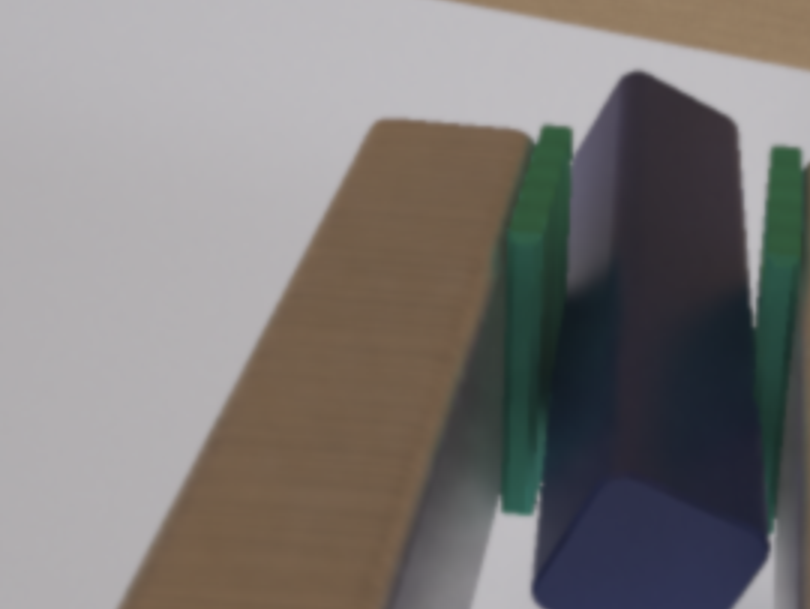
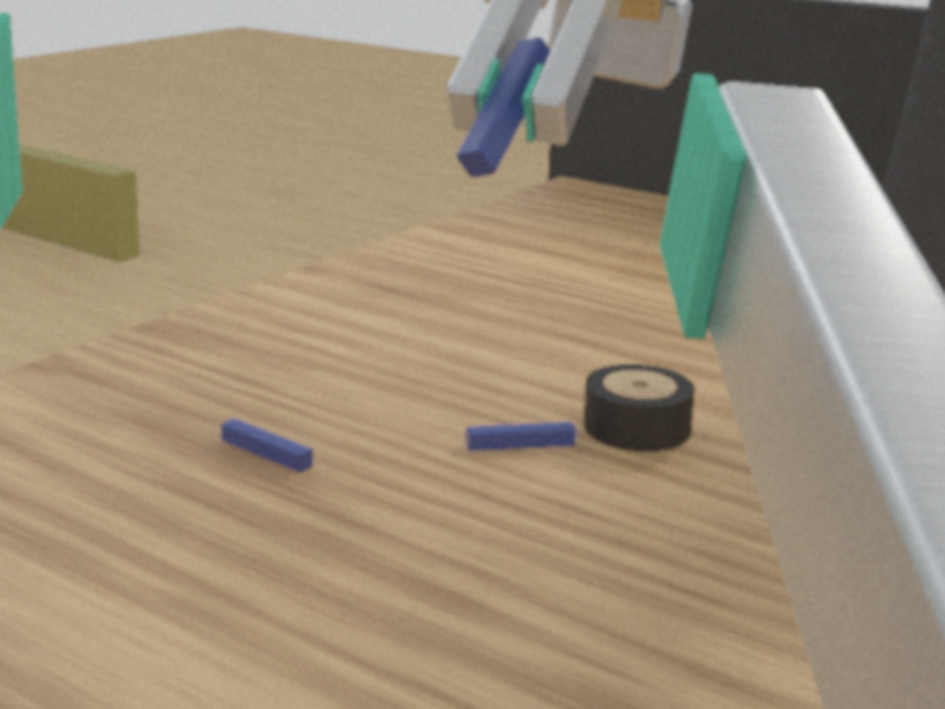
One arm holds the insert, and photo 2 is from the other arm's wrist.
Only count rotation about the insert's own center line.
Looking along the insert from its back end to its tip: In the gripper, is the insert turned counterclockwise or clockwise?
Clockwise

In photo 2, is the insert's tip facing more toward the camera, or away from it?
Toward

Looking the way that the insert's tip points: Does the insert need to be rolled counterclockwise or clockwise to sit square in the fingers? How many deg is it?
26.0 deg counterclockwise

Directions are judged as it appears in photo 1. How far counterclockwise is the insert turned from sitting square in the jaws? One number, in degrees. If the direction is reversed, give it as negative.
-26.0

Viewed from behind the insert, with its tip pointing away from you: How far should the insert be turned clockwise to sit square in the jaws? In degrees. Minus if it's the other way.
-26.0
